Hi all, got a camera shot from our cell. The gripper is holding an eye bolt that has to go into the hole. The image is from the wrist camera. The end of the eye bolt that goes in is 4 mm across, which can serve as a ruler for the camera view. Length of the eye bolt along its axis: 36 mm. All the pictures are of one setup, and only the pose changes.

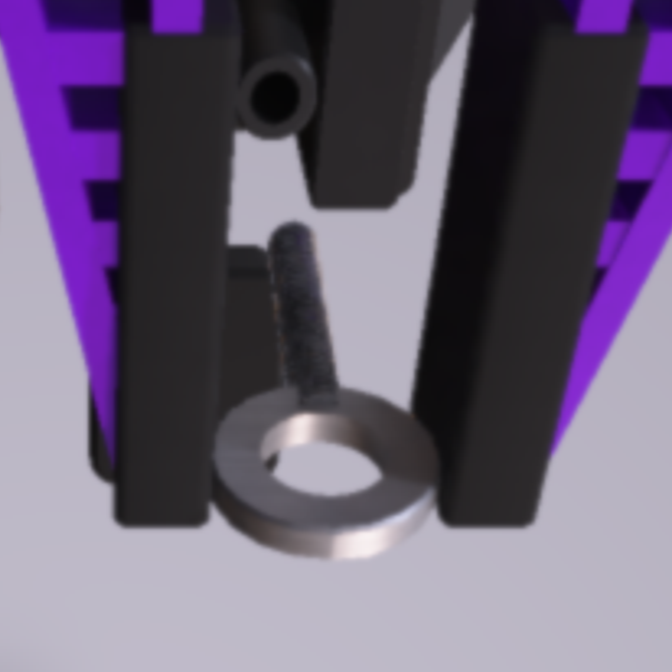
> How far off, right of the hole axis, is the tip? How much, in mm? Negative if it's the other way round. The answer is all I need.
-1.0

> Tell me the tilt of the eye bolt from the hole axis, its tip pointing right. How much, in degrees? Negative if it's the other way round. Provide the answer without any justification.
2

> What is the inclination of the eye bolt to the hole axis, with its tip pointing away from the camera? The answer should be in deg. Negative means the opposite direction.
-7
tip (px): (292, 243)

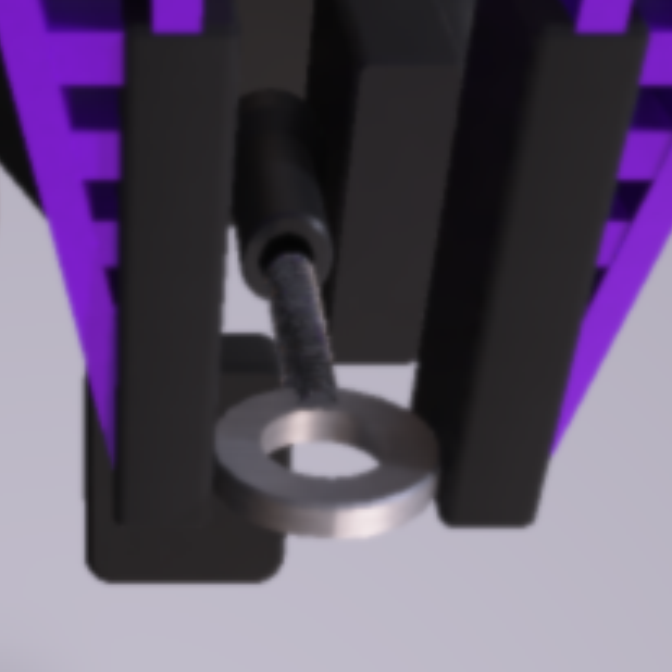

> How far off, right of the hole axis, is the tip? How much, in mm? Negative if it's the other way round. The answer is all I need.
0.0

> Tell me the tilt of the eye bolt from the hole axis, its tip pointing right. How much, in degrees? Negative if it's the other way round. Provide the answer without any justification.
0

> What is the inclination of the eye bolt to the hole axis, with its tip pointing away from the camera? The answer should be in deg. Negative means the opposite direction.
0
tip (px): (289, 276)

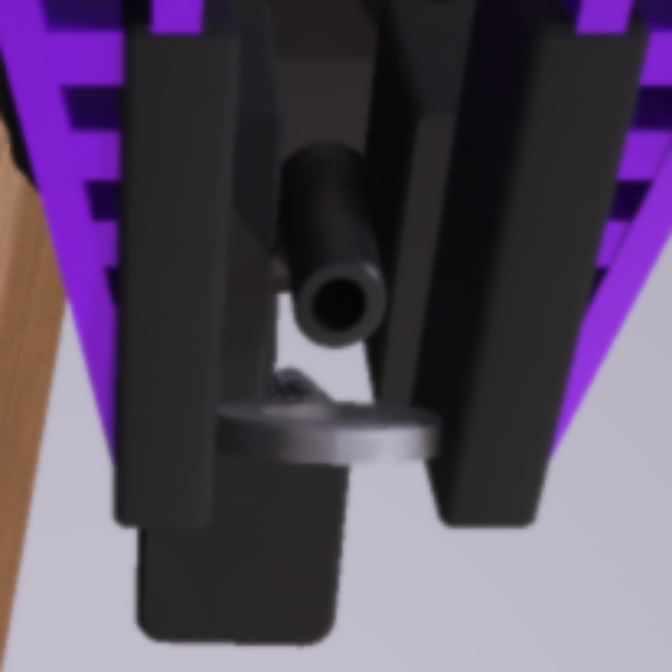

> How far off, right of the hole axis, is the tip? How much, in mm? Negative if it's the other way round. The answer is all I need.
-5.1

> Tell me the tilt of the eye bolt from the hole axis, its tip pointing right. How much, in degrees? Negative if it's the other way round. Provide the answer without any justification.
-5

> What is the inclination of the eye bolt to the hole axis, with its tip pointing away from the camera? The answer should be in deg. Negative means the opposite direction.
20
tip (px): (287, 391)

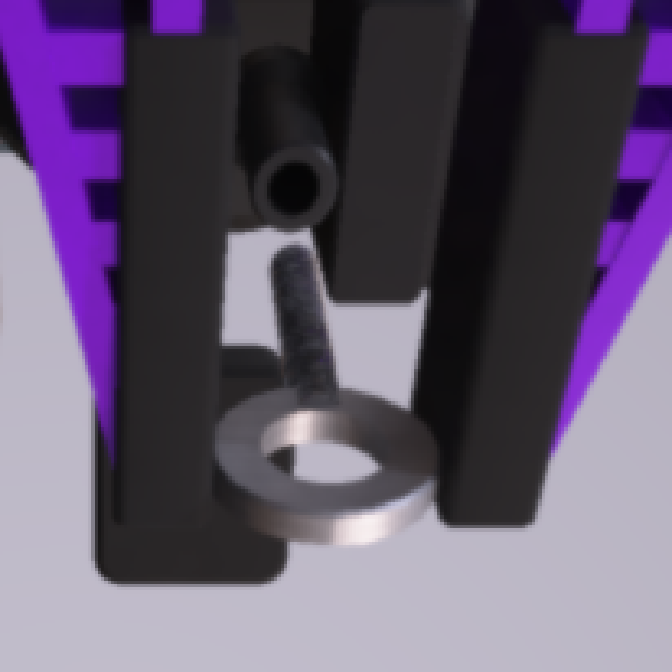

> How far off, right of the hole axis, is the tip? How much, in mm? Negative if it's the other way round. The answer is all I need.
-1.5

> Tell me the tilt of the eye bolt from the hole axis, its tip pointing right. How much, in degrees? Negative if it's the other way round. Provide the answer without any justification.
2

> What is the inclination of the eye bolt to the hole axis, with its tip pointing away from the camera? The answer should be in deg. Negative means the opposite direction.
-5
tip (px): (293, 266)

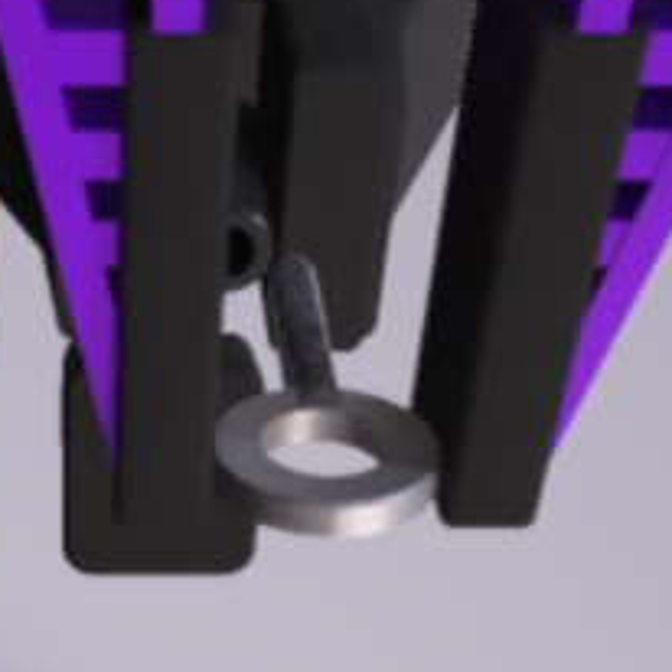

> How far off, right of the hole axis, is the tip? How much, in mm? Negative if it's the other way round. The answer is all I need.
4.7

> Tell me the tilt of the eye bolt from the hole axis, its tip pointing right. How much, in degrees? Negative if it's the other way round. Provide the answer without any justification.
0

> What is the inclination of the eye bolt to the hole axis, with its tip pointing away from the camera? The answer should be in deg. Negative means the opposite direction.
0
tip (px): (290, 279)

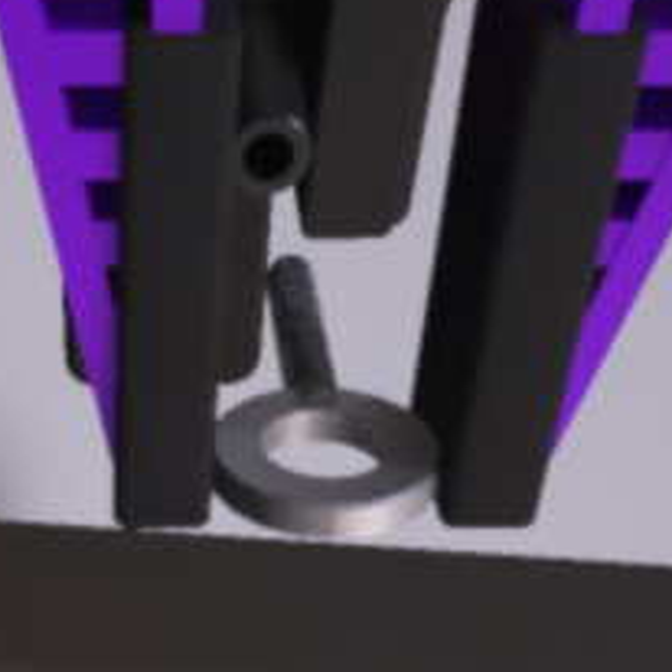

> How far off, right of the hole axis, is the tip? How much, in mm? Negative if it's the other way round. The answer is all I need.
0.2

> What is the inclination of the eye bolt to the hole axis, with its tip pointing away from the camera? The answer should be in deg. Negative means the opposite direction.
10
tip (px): (289, 276)

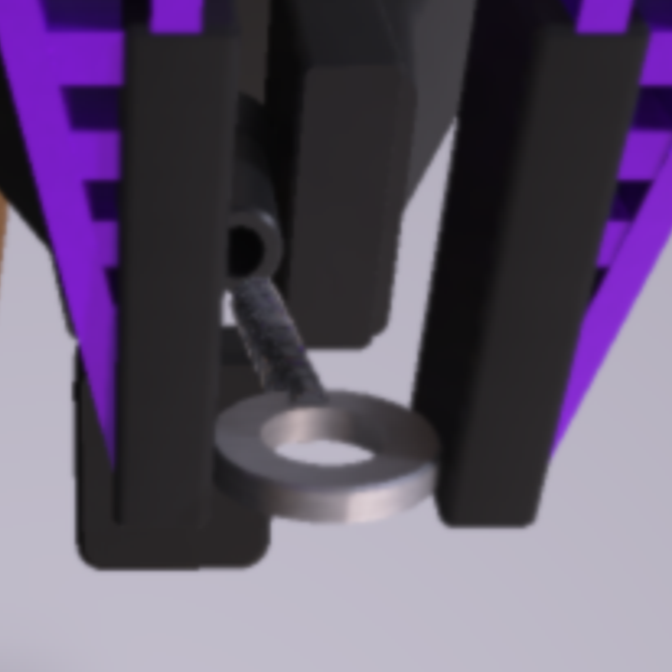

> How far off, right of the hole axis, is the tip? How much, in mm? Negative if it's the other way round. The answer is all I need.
0.6

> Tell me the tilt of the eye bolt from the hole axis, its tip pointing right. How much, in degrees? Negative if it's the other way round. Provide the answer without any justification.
-7

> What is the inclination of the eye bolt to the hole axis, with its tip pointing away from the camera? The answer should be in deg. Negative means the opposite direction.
4
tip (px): (253, 300)

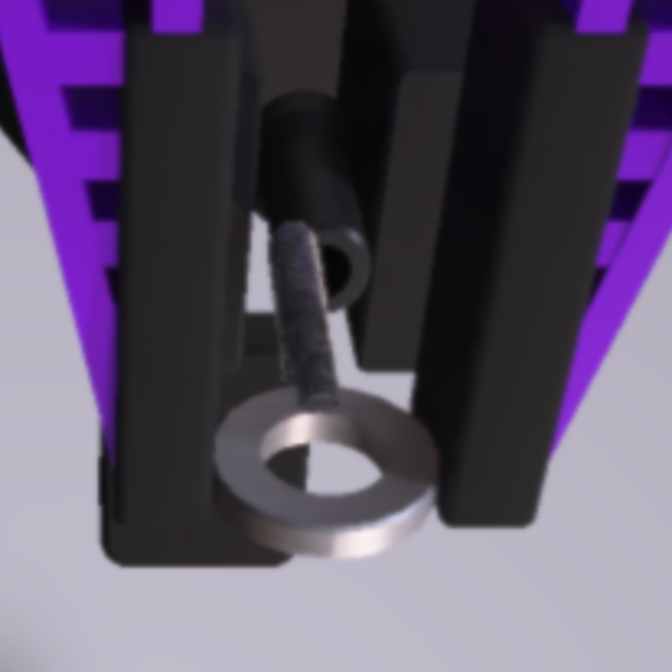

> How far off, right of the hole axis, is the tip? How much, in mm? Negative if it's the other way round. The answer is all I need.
-2.1

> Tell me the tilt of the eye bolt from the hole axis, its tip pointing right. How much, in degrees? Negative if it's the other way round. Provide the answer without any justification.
1

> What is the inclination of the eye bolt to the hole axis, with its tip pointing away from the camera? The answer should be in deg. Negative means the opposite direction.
-5
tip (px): (291, 244)
